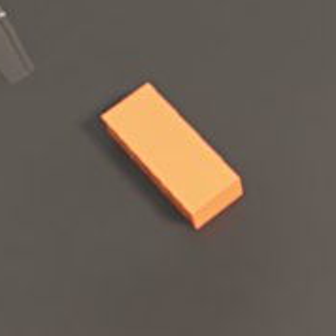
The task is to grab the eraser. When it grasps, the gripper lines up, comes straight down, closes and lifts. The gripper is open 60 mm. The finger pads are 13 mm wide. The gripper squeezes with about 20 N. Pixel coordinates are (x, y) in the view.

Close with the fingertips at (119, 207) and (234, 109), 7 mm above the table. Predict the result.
It's held firmly, and lifts cleanly.
